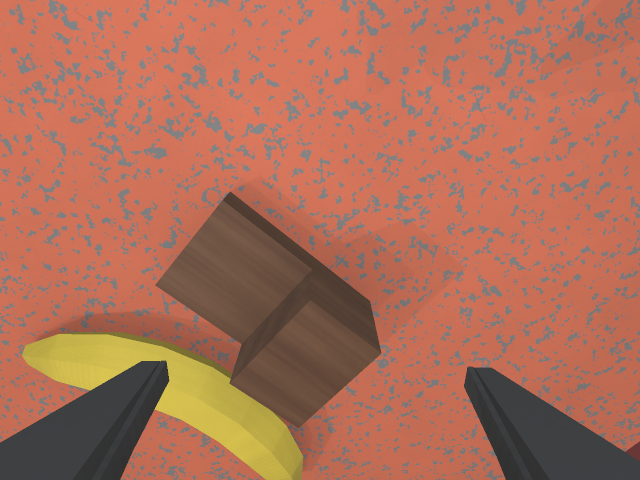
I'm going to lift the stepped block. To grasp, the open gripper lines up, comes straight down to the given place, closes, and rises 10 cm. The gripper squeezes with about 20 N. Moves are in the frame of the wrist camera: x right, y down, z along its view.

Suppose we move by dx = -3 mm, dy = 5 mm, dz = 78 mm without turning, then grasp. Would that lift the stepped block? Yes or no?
No

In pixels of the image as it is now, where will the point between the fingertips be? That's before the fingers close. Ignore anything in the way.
[311, 322]

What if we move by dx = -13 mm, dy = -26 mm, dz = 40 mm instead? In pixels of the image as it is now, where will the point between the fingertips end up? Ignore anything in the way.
[275, 246]

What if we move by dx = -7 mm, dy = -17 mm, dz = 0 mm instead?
[282, 295]

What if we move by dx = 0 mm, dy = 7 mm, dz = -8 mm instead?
[316, 424]

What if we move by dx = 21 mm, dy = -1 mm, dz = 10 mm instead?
[404, 355]

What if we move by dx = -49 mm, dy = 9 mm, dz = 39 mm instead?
[159, 361]

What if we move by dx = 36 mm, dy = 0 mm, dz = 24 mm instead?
[449, 343]
